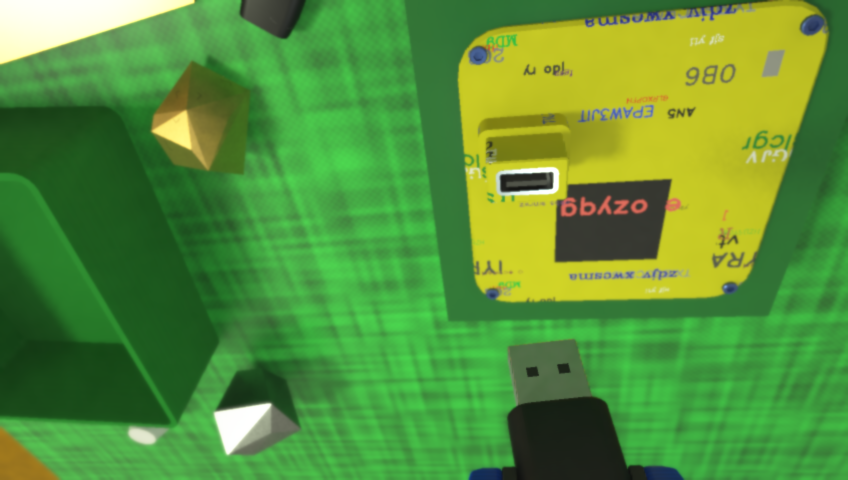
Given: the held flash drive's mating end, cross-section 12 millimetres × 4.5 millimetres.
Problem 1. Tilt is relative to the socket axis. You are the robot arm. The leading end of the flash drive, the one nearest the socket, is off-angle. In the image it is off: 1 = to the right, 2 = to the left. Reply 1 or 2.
2
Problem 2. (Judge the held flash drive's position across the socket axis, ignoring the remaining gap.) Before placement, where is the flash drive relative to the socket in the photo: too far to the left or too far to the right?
It's too far to the left.
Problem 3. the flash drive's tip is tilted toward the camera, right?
yes
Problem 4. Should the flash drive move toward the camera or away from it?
toward
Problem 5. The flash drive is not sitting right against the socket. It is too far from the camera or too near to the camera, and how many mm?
Too far from the camera, by 6.6 mm.
